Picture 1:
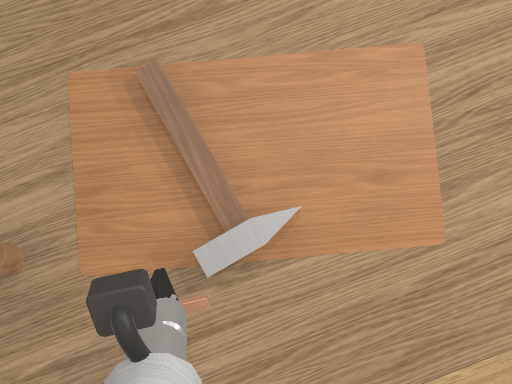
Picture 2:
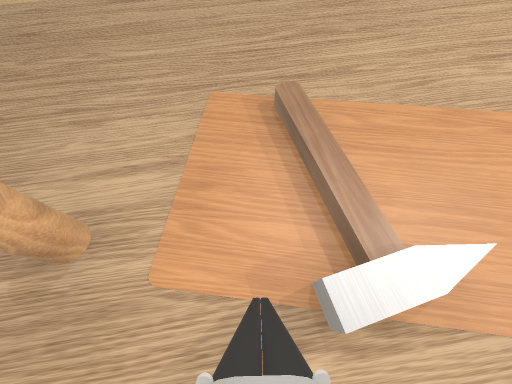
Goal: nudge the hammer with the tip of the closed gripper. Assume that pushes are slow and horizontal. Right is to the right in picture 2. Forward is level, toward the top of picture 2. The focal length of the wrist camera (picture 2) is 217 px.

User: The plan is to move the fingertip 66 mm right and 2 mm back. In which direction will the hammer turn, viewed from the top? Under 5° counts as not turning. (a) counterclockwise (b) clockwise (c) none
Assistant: a
